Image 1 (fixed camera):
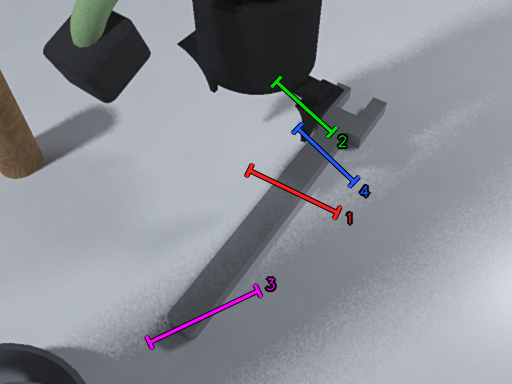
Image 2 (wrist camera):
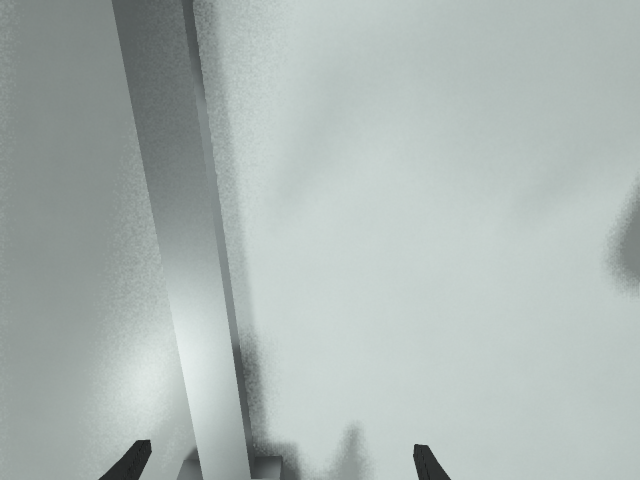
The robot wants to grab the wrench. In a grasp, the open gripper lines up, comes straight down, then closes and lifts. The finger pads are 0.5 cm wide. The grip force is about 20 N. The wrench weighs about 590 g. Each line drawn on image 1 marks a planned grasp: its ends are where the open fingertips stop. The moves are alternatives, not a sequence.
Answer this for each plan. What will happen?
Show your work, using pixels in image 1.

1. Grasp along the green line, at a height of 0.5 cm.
Open fingertips: (276, 81) and (332, 132)
Way in: a finger hits the wrench at (331, 127).
Answer: A finger hits the wrench on the way in.

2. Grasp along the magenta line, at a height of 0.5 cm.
Open fingertips: (149, 342) and (258, 290)
Way in: clear.
The fingers overlap it by 0.8 cm from their tips.
They meet a corner or a slope.
That's too steep for friction to hold.
Answer: It slips out as the fingers close.
